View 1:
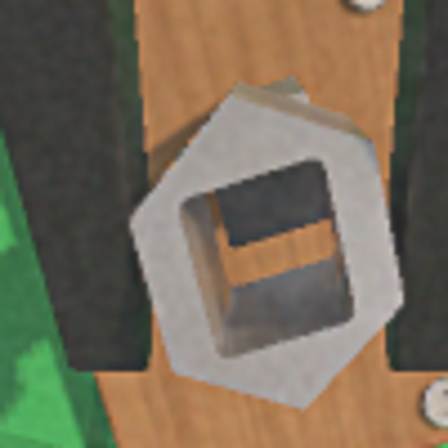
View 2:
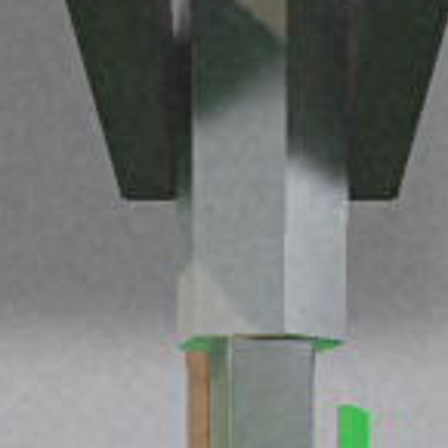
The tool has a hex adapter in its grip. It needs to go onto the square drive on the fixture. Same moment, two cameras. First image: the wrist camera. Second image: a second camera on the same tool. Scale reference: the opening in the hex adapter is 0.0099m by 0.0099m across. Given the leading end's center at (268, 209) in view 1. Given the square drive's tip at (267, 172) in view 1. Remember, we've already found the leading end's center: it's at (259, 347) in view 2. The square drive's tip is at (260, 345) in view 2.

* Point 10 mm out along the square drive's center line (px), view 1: (267, 182)
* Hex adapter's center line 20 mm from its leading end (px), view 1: (268, 236)
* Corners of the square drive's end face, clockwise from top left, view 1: (198, 126), (307, 90), (334, 217), (229, 250)
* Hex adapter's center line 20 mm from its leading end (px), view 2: (259, 150)
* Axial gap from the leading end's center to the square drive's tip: 0.2 mm
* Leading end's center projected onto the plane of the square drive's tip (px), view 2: (259, 348)
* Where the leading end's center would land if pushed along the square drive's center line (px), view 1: (268, 209)
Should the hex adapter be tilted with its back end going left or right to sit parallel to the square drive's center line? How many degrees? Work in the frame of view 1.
0.0°
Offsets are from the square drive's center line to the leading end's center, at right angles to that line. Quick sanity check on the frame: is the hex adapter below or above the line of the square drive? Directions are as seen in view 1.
Below
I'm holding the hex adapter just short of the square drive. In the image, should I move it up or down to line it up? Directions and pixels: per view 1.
up
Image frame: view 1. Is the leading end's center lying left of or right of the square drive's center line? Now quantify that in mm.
0.1 mm right
